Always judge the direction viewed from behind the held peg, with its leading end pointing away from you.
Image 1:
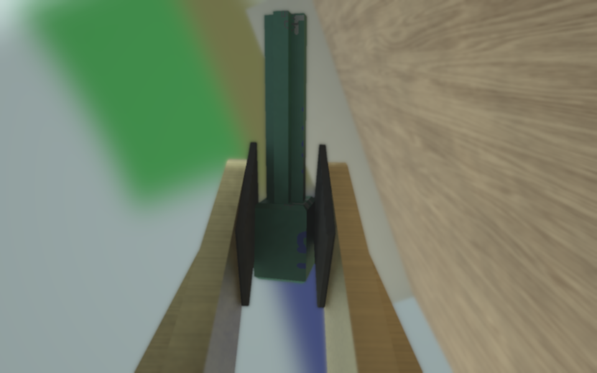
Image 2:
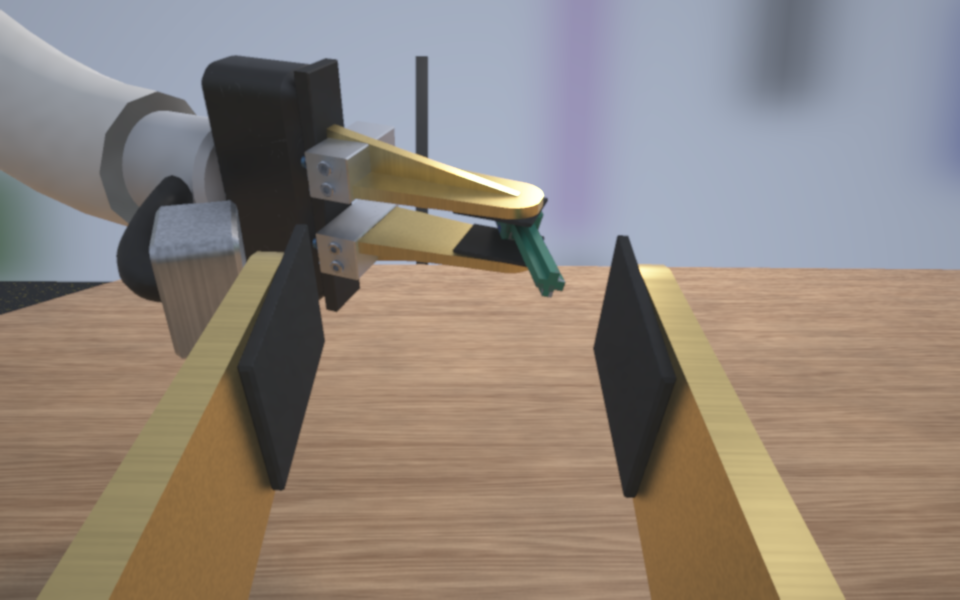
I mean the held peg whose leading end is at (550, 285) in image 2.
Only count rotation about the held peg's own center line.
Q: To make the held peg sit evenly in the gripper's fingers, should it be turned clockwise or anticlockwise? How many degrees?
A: clockwise, 14 degrees

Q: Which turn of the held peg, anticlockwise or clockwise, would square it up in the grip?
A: clockwise
